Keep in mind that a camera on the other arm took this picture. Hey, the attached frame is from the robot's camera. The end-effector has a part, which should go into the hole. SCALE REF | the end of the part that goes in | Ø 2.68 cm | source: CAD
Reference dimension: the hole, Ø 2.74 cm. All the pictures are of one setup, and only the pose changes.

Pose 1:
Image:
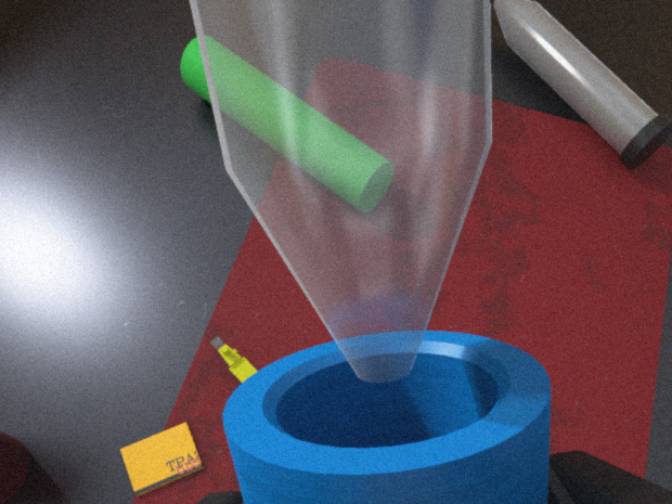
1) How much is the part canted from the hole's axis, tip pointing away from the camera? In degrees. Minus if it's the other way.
0
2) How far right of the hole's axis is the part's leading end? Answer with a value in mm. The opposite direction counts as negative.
0.0
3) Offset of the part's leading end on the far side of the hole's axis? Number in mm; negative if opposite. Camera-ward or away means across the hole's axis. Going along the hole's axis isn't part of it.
0.0
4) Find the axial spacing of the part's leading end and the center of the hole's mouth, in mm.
1.6

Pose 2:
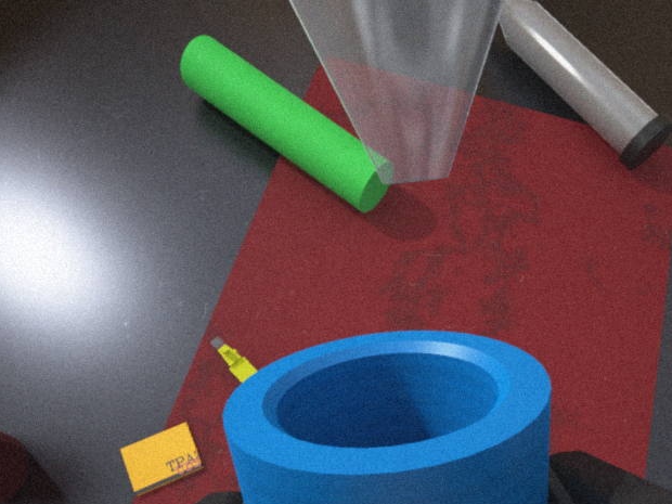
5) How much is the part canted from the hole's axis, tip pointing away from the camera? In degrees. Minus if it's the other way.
-2
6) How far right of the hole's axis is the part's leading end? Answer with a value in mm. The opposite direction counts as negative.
5.5
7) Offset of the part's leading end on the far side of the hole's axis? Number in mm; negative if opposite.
-1.1
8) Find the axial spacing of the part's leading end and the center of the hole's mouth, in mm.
22.9

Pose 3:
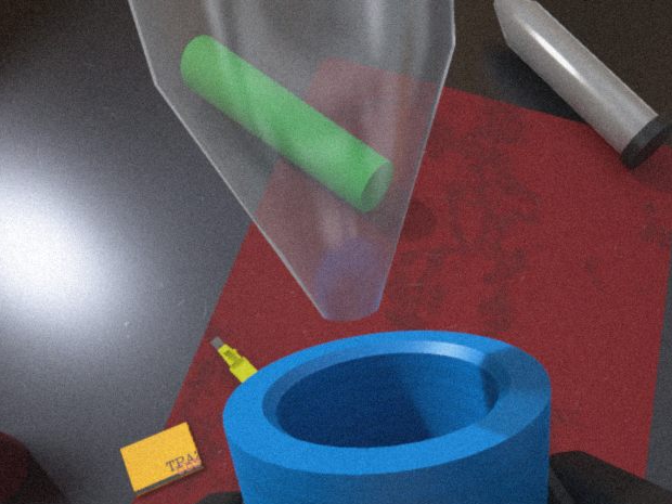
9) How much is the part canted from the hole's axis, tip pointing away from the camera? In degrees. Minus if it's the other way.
7
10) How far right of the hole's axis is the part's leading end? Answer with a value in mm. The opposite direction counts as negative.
-3.1
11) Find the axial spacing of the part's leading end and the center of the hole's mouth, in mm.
9.8

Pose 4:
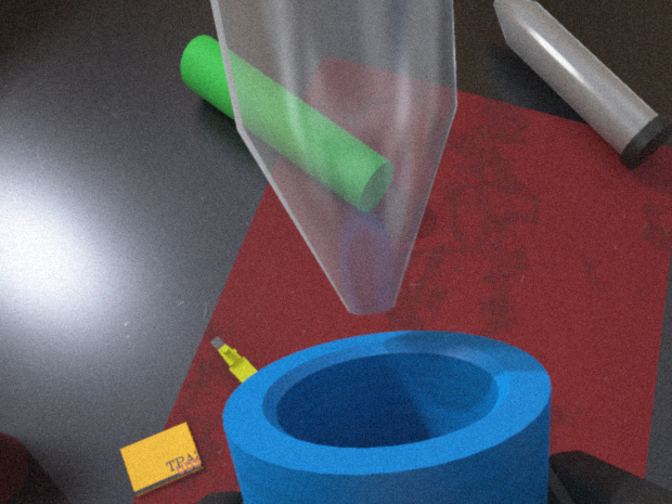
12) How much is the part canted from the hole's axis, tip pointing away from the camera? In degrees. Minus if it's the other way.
1
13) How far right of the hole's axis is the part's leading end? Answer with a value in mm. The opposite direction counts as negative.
-0.7
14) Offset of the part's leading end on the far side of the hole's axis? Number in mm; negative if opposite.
14.2
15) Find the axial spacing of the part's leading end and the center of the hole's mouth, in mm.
5.7

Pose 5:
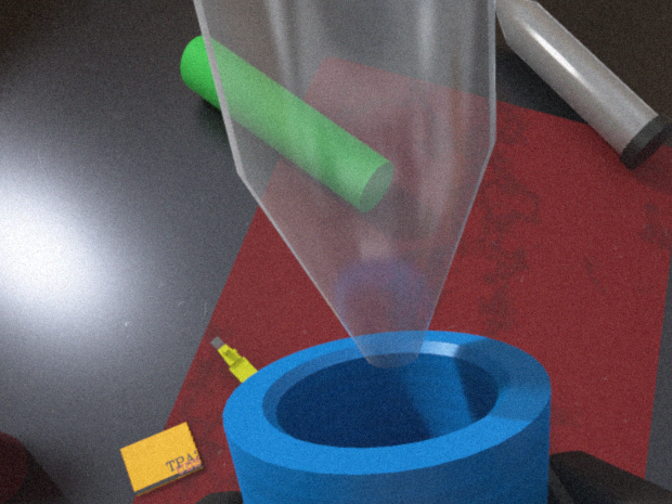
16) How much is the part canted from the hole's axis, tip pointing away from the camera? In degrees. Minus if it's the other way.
7
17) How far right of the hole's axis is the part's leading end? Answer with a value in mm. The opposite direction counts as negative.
1.3
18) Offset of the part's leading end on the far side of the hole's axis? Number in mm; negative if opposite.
4.2
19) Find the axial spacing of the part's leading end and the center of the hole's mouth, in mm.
2.0

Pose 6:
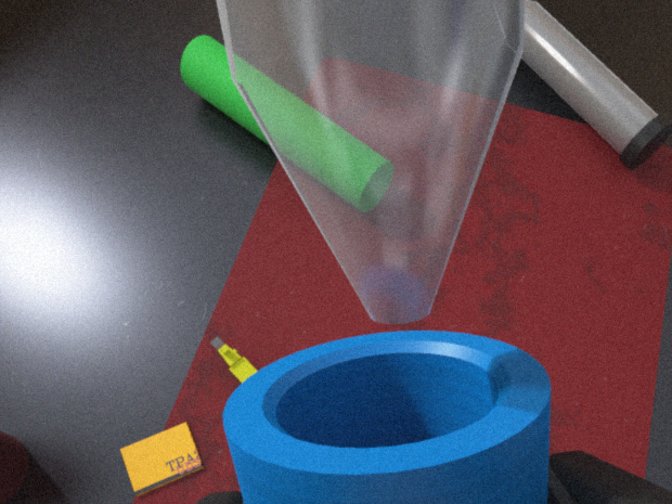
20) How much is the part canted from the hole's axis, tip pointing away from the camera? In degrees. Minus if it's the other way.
1
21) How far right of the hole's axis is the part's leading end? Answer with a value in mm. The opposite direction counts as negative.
2.6
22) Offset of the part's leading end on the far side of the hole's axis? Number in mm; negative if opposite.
-1.3
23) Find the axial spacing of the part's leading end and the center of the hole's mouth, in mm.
8.9

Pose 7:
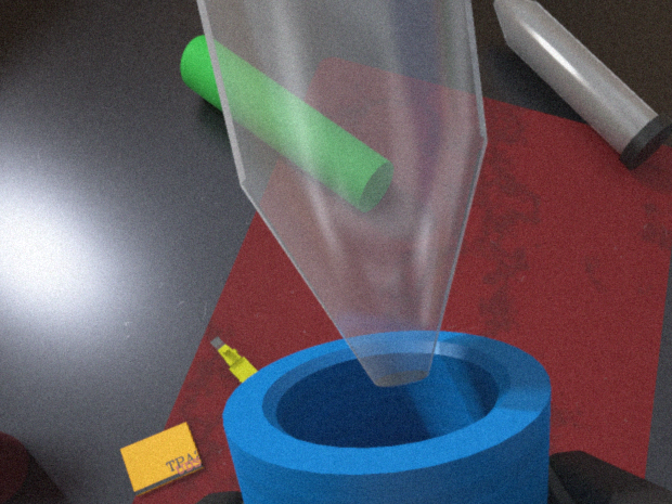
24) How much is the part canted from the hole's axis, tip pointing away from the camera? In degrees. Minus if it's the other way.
-10
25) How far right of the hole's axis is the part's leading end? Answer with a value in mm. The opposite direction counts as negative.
2.0
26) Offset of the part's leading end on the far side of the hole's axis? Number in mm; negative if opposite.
-0.7
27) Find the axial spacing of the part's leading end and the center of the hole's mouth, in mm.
0.8

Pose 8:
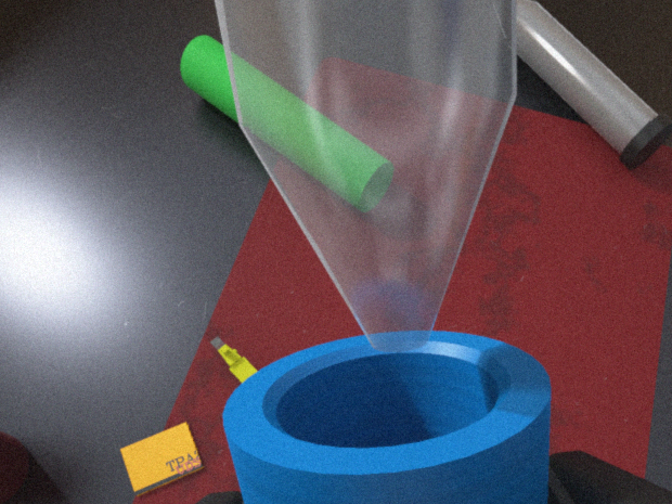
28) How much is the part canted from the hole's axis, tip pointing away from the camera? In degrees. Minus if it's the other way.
0
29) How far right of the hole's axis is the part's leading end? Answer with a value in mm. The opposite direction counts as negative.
2.2
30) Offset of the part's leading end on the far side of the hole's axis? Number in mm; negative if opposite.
-0.4
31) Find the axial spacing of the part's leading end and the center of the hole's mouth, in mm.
5.3
